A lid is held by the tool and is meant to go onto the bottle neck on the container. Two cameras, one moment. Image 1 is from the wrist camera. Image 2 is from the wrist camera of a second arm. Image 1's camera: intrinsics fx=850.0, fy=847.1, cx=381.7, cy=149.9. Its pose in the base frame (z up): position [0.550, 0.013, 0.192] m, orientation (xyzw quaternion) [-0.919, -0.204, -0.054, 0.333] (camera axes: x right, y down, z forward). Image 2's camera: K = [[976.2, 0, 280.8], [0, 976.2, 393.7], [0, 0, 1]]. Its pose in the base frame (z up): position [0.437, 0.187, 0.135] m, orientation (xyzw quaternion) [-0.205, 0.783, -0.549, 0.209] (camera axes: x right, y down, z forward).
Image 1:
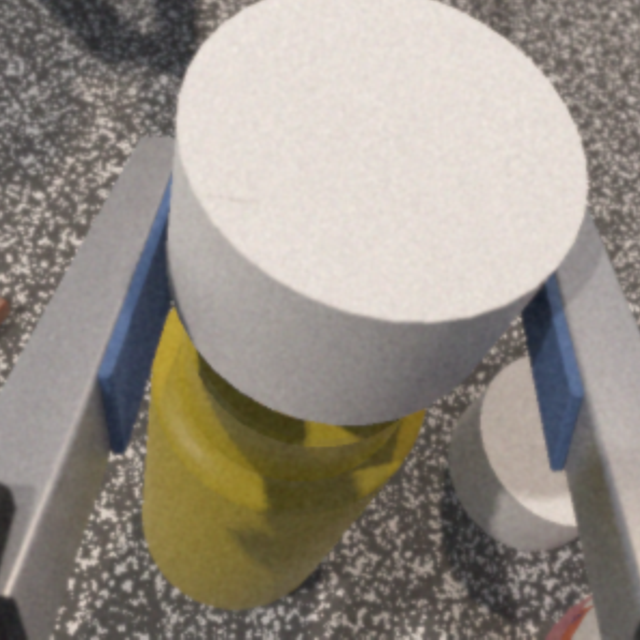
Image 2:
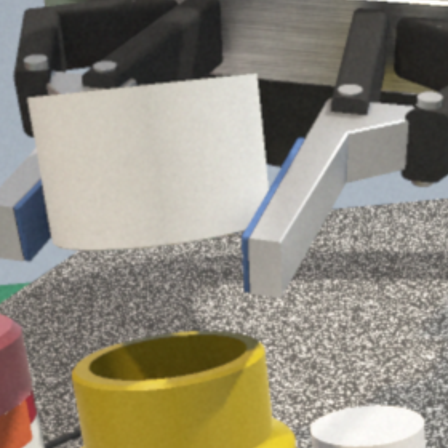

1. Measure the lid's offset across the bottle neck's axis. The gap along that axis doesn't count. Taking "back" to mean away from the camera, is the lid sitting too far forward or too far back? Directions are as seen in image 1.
too far forward
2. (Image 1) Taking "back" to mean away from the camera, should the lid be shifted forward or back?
back
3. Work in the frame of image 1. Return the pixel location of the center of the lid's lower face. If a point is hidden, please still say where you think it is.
(339, 259)
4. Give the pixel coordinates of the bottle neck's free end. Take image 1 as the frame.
(316, 317)
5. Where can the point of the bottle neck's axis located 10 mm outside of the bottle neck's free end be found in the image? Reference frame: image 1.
(330, 281)
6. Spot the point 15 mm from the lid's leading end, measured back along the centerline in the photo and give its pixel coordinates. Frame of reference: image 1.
(370, 182)
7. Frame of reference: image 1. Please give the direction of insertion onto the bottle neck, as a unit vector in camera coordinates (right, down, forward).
[-0.24, 0.59, 0.77]
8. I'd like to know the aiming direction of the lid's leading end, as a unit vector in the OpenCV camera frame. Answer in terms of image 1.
[-0.23, 0.59, 0.77]
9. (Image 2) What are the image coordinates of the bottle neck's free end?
(168, 355)
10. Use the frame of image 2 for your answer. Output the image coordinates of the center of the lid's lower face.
(163, 229)
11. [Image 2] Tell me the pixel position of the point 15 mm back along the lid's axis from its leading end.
(150, 138)
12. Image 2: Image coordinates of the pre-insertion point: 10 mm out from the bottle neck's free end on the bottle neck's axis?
(160, 299)
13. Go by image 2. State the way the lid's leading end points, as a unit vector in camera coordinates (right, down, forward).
[0.10, 0.95, 0.31]
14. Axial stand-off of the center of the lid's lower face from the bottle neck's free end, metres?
0.0213 m
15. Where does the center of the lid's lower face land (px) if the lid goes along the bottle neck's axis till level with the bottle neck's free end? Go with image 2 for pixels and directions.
(180, 350)
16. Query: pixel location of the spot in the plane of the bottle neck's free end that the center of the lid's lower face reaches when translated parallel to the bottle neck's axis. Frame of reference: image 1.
(307, 340)
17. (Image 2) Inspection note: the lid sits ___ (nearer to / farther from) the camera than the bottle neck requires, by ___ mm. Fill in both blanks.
Farther from, 2.7 mm
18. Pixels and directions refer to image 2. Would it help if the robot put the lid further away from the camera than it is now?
No
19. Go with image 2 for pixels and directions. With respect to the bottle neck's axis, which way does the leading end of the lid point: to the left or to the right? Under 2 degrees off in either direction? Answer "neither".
neither
